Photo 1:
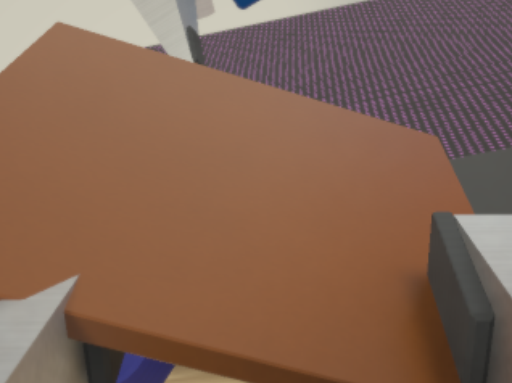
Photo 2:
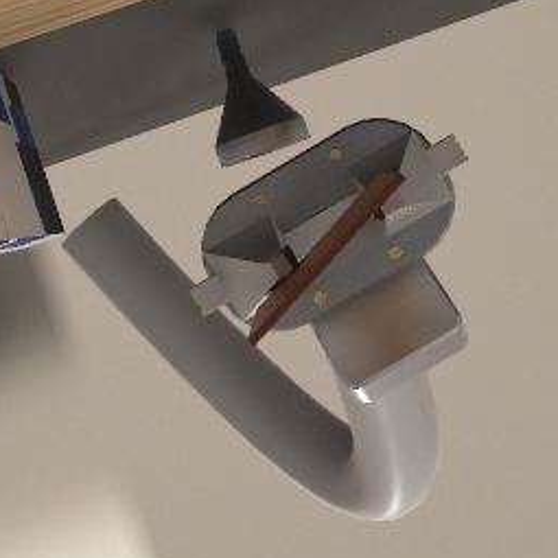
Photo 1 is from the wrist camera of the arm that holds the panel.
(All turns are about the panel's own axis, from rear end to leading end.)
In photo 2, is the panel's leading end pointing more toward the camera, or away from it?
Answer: Toward

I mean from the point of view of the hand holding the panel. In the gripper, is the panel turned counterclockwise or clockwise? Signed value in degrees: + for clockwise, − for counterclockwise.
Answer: 17

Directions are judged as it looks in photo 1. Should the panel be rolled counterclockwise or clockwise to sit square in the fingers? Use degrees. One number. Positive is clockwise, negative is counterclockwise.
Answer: -17
